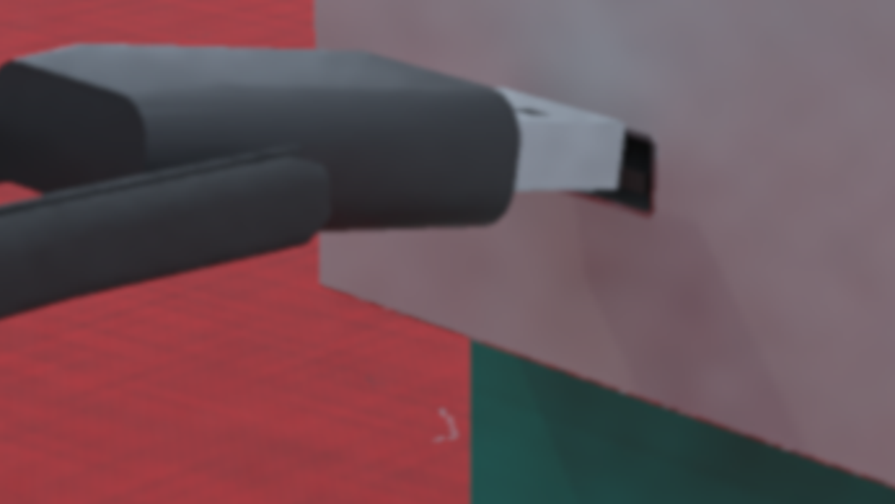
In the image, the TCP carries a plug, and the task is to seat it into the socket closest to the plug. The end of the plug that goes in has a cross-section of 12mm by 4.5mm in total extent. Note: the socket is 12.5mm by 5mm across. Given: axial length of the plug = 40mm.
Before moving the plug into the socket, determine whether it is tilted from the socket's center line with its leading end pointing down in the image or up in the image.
Down
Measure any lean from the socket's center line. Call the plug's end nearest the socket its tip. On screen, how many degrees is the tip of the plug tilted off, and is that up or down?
8°, down
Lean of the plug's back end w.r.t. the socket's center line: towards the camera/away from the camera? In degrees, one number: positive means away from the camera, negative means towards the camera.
-4
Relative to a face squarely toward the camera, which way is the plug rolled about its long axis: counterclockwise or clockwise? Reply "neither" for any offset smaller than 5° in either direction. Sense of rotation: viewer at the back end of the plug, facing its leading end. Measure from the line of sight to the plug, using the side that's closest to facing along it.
Clockwise
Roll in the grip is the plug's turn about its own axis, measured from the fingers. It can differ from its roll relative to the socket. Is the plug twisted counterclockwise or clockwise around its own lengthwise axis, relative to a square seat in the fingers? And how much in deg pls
0°
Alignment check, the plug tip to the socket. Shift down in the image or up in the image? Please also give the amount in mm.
Down, 1.8 mm
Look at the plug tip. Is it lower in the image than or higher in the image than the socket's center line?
Higher
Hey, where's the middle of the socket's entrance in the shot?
(586, 158)
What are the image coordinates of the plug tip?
(558, 137)
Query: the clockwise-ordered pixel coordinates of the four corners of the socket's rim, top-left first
(522, 103), (654, 141), (652, 214), (522, 174)
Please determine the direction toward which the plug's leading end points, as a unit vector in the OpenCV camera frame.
[0.61, -0.12, 0.79]
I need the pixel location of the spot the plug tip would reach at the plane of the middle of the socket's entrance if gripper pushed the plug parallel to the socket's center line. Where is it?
(586, 131)
